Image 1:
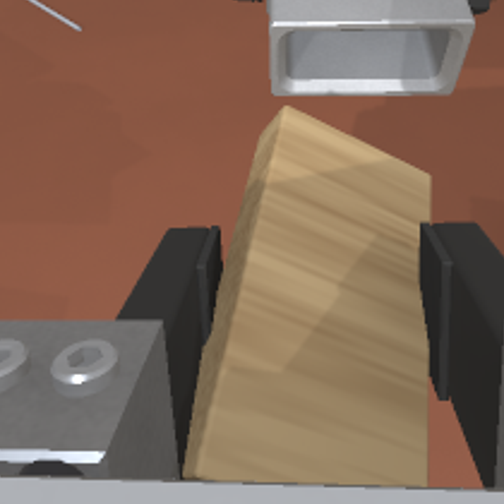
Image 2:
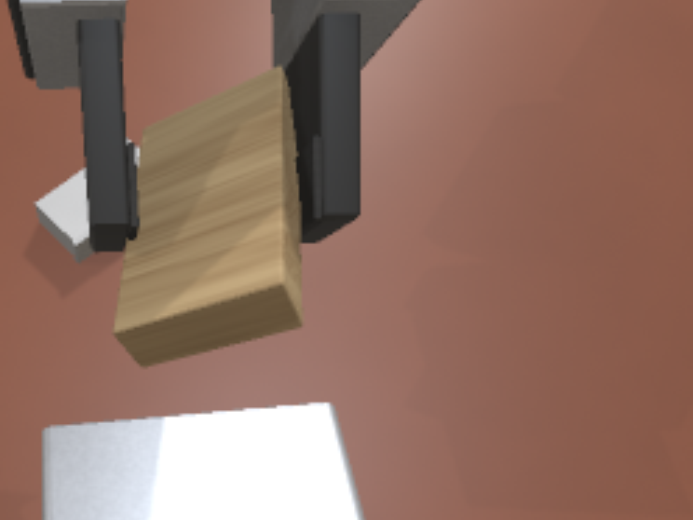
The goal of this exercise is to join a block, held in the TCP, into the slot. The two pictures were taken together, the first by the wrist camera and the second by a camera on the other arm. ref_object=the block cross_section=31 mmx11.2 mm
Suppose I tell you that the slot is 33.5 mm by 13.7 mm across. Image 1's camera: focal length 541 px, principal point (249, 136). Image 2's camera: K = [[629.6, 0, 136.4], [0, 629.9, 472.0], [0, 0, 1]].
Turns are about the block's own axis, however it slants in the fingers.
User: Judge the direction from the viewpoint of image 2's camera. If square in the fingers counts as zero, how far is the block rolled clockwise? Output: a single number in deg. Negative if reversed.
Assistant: -30.2

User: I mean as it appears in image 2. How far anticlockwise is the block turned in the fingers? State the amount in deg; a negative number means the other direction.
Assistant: 30.2

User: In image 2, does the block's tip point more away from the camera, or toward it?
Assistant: toward
